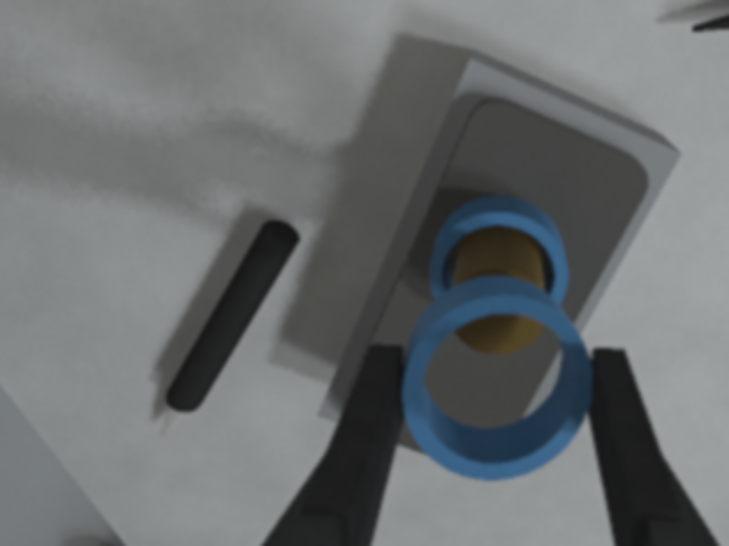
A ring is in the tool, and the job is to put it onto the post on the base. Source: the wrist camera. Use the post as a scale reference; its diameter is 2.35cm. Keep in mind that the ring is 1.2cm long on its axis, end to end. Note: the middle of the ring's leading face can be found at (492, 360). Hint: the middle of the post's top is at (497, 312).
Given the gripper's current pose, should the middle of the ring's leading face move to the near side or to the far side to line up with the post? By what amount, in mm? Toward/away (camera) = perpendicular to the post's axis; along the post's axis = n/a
2.7 mm to the near side

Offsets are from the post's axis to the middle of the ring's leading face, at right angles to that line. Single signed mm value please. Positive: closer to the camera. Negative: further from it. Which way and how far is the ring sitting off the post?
-2.7

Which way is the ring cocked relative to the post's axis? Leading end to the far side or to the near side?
far side

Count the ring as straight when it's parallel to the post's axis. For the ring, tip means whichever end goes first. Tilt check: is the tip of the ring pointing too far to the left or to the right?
left
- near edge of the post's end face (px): (498, 268)
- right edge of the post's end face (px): (546, 314)
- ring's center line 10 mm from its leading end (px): (498, 383)
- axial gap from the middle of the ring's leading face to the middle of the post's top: 14.2 mm
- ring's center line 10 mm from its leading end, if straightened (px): (491, 392)
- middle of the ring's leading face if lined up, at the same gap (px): (496, 349)
